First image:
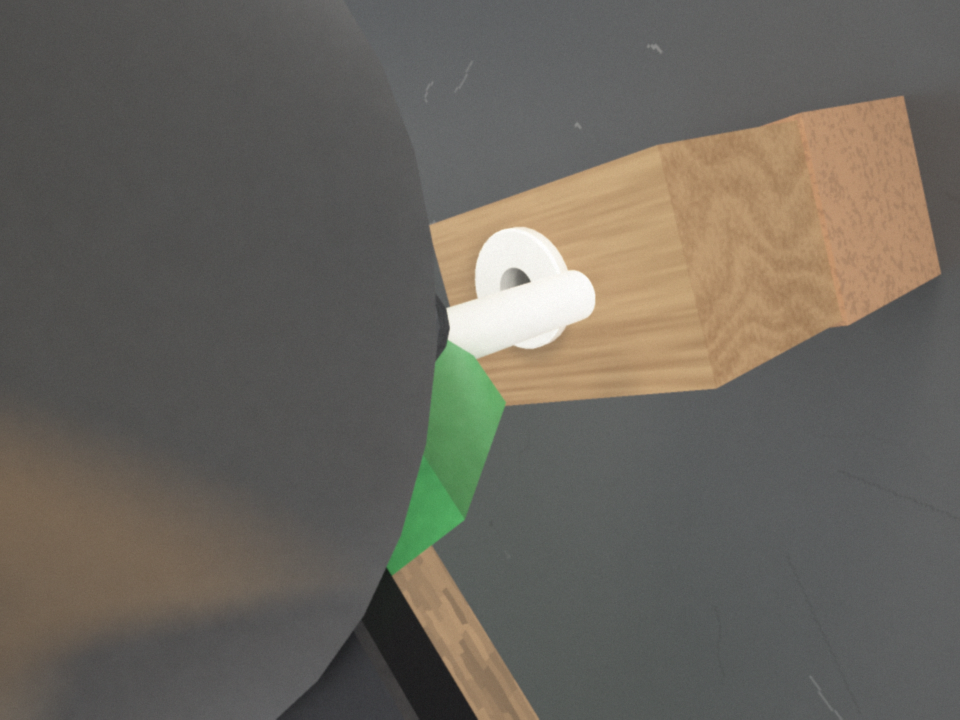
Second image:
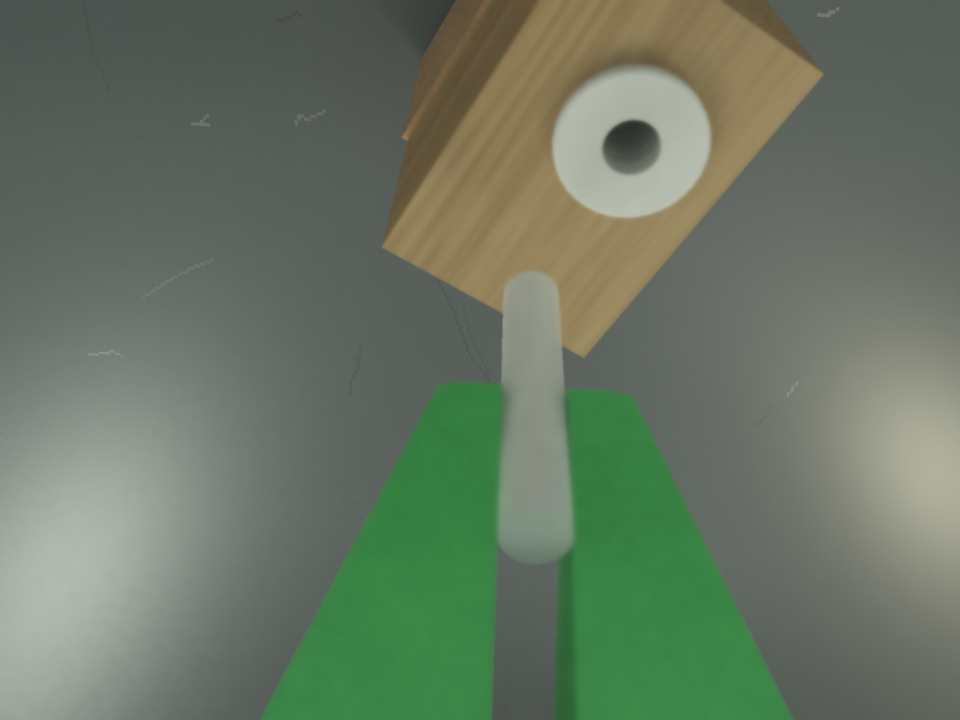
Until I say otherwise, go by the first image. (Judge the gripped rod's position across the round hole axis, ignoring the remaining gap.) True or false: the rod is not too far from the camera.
True
